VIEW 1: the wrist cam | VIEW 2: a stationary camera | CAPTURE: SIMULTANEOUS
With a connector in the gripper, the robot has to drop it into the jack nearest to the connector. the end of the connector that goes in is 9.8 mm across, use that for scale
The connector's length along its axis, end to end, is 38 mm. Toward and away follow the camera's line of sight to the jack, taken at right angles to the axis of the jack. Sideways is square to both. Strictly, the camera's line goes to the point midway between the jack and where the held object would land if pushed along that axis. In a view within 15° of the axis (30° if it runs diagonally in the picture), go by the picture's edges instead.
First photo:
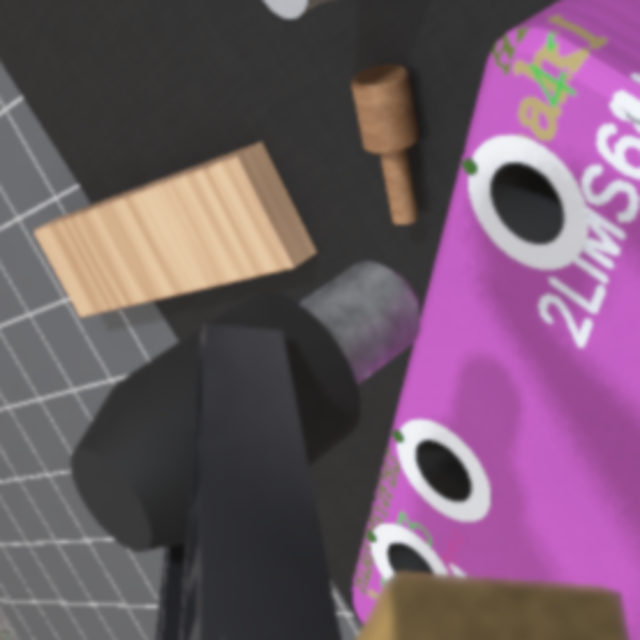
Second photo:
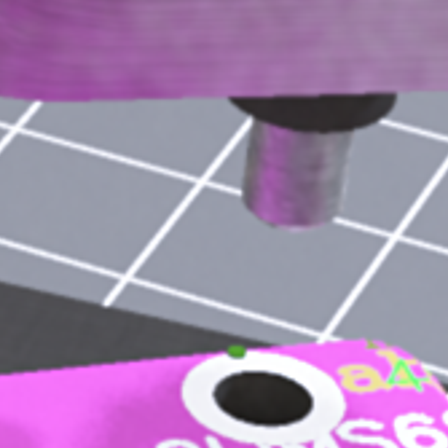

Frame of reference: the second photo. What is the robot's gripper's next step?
It's lined up and straight, so guide it straight in.

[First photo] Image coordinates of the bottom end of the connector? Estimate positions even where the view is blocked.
(392,297)

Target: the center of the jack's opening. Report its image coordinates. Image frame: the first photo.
(526,203)

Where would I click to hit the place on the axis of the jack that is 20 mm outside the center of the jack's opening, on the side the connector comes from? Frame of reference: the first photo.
(405,290)

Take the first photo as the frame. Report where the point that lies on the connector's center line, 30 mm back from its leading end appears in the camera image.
(173,455)

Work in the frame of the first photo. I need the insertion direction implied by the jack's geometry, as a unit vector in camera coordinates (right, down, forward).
[0.71, -0.49, 0.51]

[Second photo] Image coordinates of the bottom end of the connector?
(290,212)

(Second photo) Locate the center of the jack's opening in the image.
(263,398)

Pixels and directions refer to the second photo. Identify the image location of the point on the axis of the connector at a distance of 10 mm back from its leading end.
(303,123)

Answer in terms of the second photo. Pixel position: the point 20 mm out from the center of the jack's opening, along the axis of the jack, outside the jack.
(287,228)

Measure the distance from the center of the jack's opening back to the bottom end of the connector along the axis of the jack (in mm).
21.8 mm

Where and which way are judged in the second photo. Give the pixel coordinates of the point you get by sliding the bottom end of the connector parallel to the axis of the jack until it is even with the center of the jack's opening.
(263,398)

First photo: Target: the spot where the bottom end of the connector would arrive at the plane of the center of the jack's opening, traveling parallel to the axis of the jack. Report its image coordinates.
(526,202)
